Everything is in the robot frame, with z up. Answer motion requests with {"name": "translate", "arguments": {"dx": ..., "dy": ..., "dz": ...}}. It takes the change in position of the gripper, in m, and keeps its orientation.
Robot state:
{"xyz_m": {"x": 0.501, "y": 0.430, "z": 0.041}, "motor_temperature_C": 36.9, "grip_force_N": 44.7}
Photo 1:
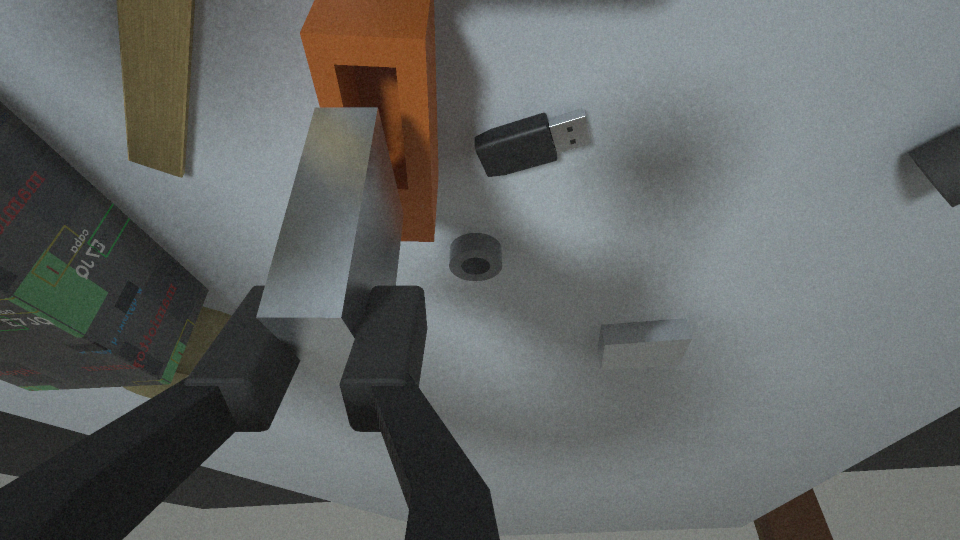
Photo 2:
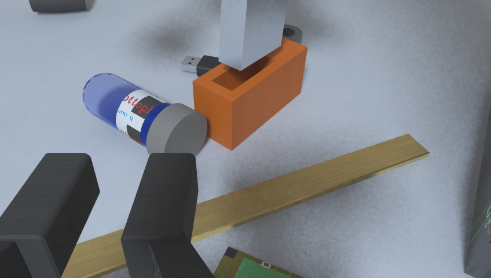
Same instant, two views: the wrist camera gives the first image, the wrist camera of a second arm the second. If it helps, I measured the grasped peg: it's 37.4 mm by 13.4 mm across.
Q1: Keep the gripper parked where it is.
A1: {"name": "translate", "arguments": {"dx": 0.000, "dy": 0.000, "dz": 0.000}}
